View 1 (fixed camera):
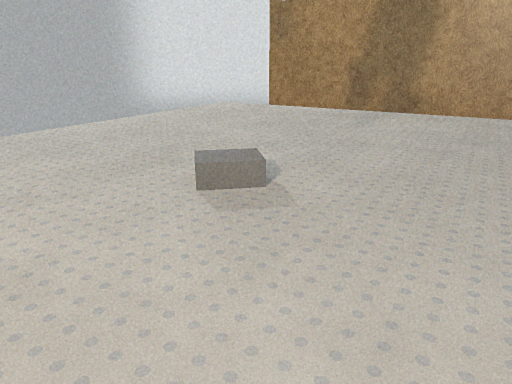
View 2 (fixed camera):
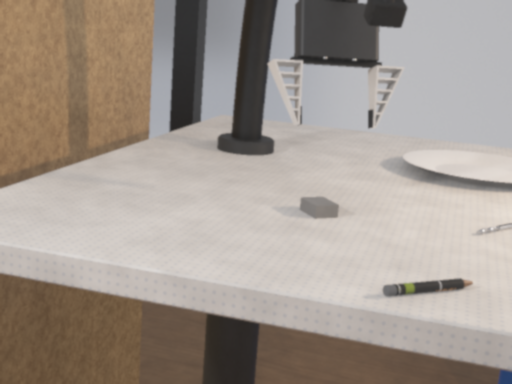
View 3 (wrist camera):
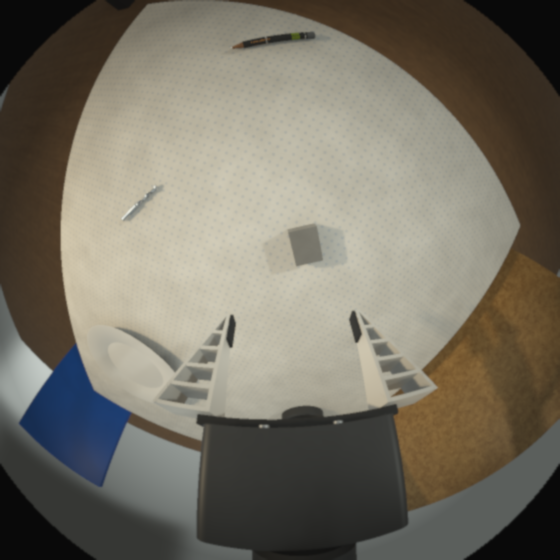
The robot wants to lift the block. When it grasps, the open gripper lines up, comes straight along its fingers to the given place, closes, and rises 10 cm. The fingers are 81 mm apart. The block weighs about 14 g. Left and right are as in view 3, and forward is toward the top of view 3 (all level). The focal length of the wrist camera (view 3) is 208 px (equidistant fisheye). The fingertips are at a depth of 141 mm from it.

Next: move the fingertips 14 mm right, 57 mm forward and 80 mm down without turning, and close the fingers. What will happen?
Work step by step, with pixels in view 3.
Open fingertips: (260, 215) and (345, 215)
Their height above the table: 15 mm
Way in: clear.
Between the pads: nothing. They close 6 mm to the side of it.
Answer: The fingers miss it, and close on air.

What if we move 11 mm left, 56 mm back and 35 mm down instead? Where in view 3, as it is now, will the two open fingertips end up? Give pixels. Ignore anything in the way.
(237, 341) and (318, 340)

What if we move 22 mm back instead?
(238, 341) and (344, 337)

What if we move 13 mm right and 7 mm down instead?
(254, 313) and (363, 308)

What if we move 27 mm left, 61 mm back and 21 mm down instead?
(219, 354) and (304, 354)

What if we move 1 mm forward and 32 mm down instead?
(241, 295) and (339, 292)

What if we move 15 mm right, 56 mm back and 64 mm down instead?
(265, 324) and (338, 321)

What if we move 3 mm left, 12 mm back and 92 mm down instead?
(249, 277) and (321, 274)

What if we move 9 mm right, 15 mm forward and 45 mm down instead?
(252, 272) and (347, 269)
